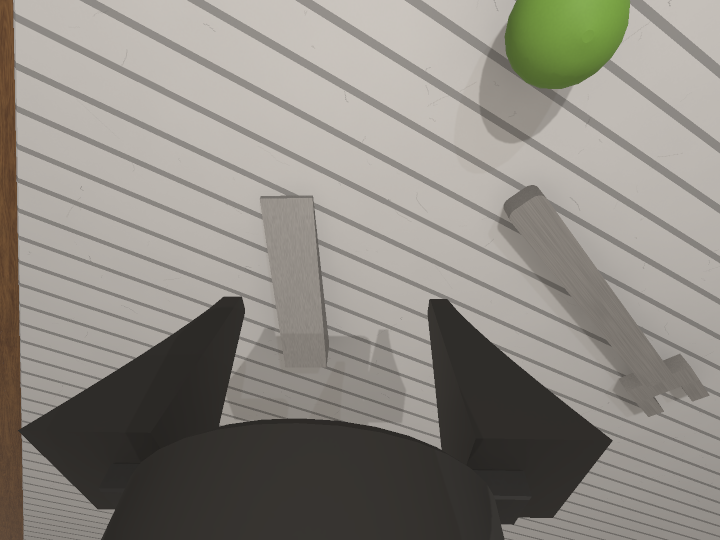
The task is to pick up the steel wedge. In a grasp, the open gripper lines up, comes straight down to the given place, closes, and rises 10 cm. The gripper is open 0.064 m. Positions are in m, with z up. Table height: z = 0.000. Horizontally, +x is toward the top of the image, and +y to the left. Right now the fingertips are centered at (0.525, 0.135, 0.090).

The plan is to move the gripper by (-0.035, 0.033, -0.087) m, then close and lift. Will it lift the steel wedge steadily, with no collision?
Yes.
